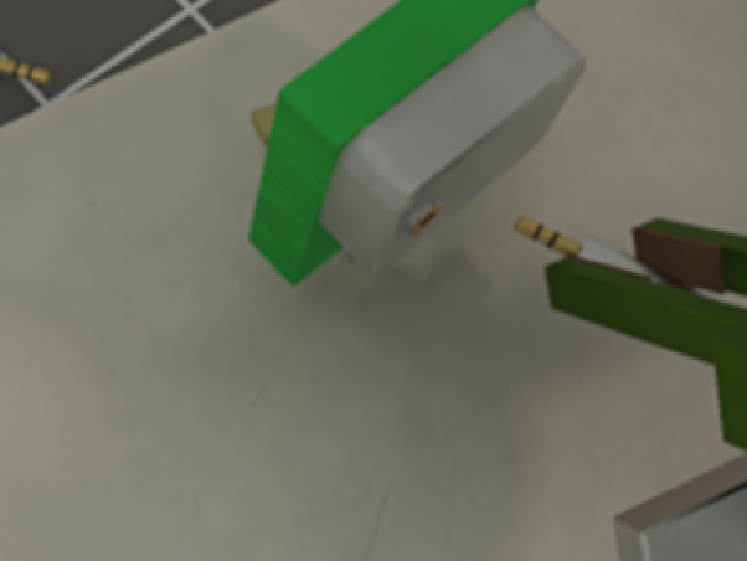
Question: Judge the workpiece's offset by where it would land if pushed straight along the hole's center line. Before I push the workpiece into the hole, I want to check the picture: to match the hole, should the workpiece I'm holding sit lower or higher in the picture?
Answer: lower

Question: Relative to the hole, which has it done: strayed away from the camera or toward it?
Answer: away

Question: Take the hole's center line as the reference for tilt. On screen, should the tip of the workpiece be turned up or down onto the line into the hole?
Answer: up
